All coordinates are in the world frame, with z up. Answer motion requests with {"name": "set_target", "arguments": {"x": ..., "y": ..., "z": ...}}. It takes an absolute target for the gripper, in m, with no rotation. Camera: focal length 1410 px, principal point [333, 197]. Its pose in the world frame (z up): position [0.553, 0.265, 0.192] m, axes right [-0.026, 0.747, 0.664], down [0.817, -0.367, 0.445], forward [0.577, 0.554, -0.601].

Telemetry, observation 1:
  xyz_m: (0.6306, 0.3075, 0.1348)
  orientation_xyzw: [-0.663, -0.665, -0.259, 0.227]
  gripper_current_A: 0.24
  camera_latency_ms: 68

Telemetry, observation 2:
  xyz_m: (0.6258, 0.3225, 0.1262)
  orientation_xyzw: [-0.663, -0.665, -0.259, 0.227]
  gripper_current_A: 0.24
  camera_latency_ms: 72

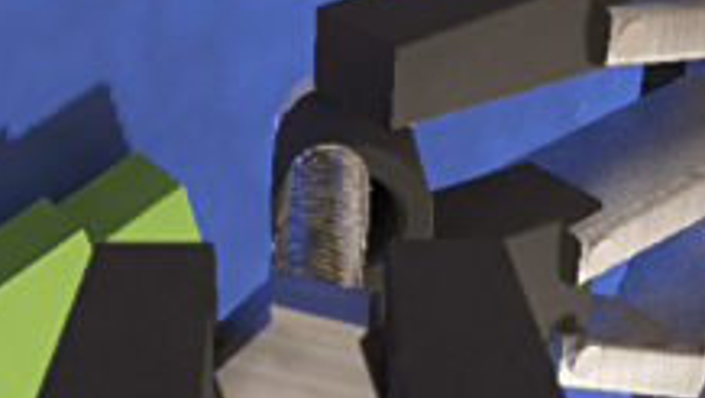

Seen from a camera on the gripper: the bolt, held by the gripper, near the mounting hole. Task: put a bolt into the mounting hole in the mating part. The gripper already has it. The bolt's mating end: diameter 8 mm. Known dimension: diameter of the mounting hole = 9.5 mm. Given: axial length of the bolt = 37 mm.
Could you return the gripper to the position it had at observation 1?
{"name": "set_target", "arguments": {"x": 0.6306, "y": 0.3075, "z": 0.1348}}
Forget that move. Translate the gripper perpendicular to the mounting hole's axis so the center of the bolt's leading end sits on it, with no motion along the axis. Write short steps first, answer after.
Now at (0.6258, 0.3225, 0.1262)
Move by (0.0047, 0.0009, 0.0026)
x: 0.6258 + 0.0047 = 0.6305
y: 0.3225 + 0.0009 = 0.3234
z: 0.1262 + 0.0026 = 0.1288
Answer: {"name": "set_target", "arguments": {"x": 0.6305, "y": 0.3234, "z": 0.1288}}
